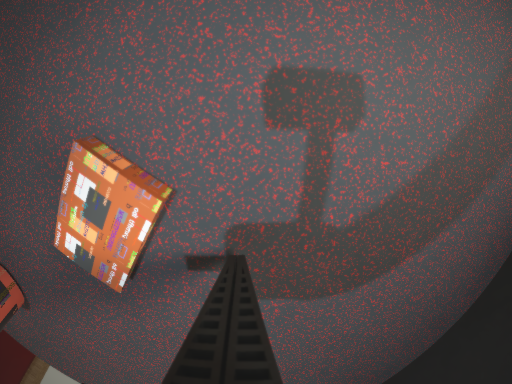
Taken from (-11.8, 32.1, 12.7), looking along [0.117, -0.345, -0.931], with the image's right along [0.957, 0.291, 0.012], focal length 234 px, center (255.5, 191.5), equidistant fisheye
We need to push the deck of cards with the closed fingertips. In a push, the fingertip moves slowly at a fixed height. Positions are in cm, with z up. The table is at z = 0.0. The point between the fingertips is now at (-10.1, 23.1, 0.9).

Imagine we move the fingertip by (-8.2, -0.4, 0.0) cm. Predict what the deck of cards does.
It slides along with almost no turn.

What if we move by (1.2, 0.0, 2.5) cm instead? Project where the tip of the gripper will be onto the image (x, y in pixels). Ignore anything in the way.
(257, 290)

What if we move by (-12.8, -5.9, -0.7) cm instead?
(79, 259)

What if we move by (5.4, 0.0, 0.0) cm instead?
(314, 274)

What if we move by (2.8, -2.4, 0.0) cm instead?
(267, 292)

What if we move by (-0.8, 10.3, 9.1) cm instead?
(357, 33)
